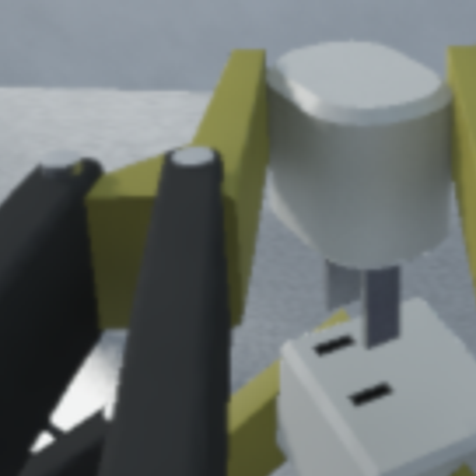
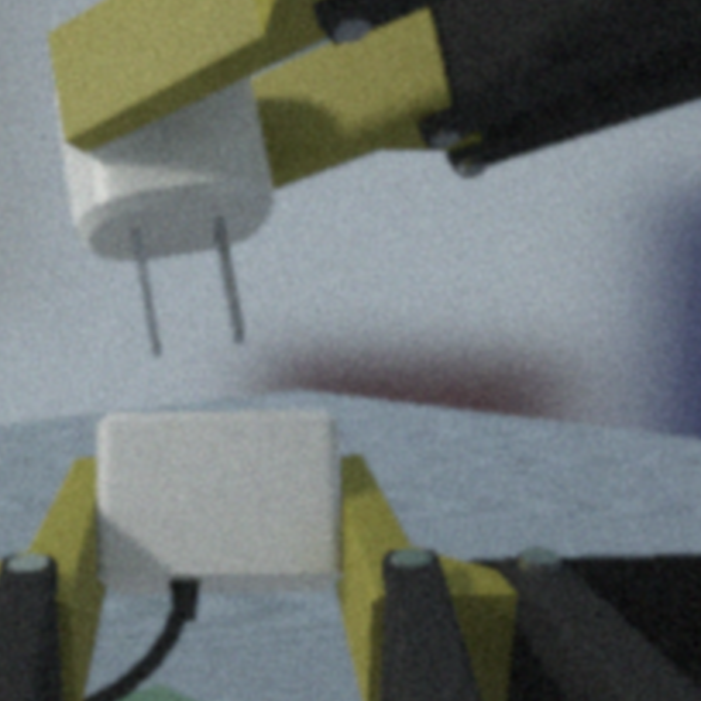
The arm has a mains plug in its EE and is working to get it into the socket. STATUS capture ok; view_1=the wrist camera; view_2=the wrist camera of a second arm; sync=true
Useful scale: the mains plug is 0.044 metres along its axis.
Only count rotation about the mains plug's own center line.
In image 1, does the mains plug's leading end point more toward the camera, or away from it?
away

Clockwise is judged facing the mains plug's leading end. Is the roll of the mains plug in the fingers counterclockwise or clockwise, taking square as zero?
clockwise
